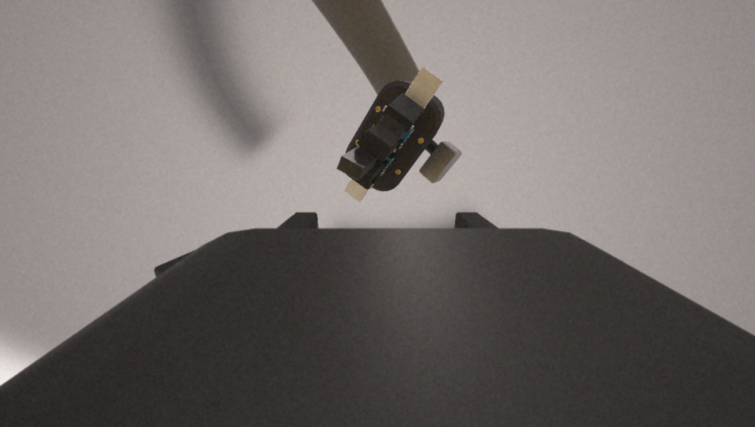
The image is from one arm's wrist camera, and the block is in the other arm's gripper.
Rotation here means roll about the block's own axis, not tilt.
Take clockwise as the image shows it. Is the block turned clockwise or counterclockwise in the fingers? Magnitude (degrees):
8.3 deg counterclockwise
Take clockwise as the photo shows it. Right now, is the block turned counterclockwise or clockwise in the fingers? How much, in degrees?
8.3 deg counterclockwise
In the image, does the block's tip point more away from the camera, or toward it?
Toward
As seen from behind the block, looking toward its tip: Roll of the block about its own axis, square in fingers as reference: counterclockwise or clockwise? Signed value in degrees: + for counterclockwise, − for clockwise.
-8.3
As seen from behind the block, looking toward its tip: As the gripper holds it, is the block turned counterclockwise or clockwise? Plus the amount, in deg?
8.3 deg clockwise
